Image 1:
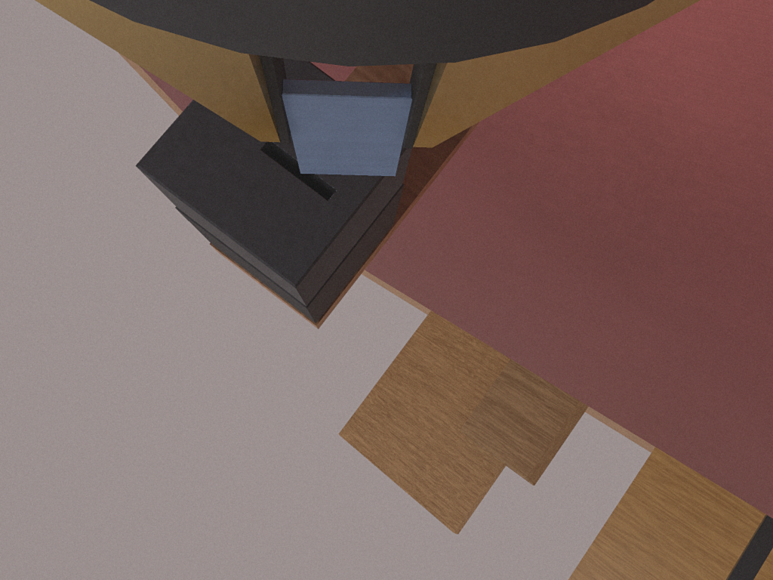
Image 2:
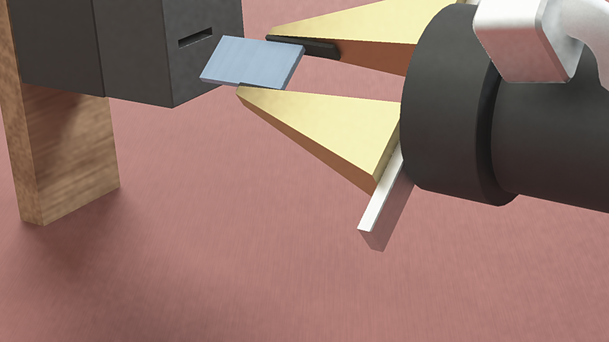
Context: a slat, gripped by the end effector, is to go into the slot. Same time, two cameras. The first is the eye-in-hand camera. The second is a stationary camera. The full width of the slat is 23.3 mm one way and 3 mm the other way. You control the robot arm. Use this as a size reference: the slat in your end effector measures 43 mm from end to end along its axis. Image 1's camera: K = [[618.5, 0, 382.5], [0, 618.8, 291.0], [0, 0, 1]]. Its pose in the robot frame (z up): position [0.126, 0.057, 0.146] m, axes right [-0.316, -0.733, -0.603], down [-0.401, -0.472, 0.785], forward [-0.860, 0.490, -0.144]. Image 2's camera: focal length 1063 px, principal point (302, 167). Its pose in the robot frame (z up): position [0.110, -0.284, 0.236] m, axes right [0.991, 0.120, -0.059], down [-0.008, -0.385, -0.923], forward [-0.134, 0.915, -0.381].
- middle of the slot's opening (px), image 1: (298, 169)
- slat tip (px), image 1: (348, 169)
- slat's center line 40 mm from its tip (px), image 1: (347, 95)
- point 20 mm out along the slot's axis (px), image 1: (291, 142)
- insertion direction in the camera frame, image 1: [-0.05, 0.14, 0.99]
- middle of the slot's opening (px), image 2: (195, 37)
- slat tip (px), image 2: (212, 58)
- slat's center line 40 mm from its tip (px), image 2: (287, 69)
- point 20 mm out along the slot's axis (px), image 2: (230, 42)
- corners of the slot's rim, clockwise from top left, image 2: (178, 40), (211, 27), (212, 35), (179, 48)
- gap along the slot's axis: 22 mm
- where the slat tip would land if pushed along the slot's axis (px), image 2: (173, 52)
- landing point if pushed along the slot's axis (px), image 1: (348, 195)
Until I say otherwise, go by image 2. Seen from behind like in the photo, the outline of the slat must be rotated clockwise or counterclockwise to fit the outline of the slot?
clockwise
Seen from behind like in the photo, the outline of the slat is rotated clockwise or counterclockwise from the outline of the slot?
counterclockwise
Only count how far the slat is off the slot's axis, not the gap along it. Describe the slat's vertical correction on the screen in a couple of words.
Move it up
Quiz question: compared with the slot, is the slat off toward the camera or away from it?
Toward it
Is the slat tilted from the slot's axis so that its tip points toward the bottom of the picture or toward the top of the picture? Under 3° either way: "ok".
ok
